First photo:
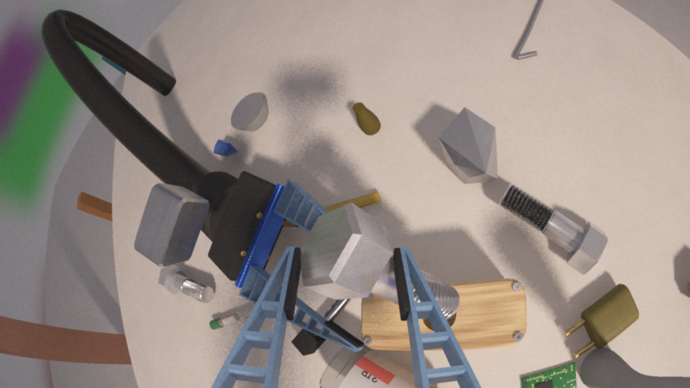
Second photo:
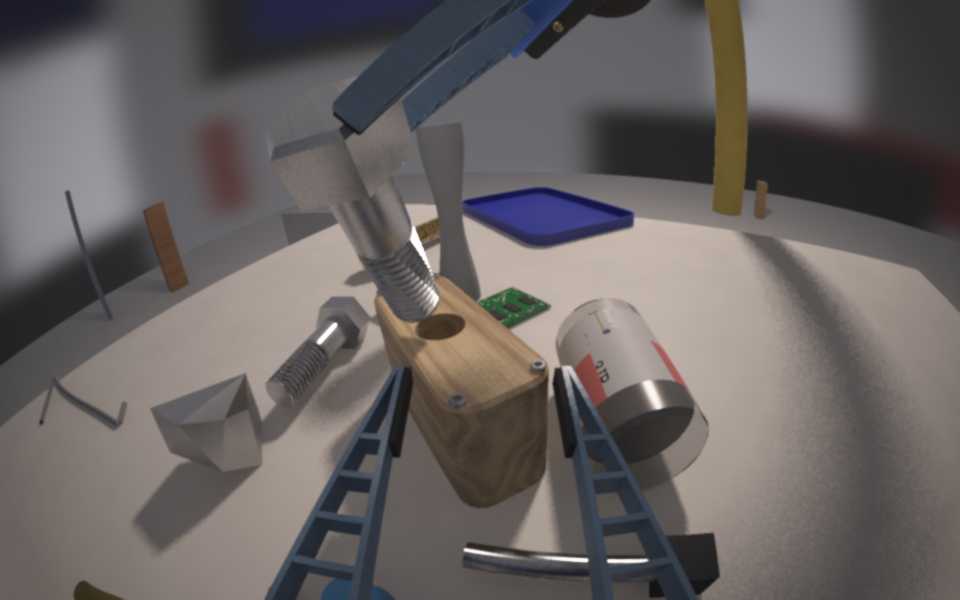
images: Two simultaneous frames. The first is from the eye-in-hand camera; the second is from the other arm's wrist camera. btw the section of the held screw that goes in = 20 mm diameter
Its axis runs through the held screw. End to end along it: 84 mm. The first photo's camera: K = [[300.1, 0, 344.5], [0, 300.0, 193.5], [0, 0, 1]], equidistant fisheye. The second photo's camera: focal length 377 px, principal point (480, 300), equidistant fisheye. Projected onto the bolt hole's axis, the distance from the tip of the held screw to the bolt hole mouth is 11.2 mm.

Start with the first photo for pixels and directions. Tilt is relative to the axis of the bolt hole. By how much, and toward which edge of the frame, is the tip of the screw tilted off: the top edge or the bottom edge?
16° toward the bottom edge
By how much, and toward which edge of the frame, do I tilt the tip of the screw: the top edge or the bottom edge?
16° toward the top edge
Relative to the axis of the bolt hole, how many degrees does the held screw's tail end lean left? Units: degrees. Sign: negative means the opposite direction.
24
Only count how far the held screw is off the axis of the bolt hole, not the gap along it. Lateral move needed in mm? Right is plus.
-4.7 mm
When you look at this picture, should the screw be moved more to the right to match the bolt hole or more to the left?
left
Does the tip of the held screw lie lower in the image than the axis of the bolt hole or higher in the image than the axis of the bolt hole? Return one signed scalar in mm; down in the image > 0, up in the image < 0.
-6.5
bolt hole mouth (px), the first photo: (439, 314)
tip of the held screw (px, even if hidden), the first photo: (444, 303)
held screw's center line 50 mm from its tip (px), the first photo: (385, 274)
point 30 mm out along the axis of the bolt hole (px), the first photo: (431, 318)
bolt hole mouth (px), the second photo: (440, 326)
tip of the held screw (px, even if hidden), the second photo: (415, 301)
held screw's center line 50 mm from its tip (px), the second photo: (369, 208)
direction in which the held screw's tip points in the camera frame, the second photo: [0.13, 0.53, 0.84]
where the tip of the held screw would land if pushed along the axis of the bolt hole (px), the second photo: (420, 326)
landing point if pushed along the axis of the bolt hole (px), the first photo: (446, 303)
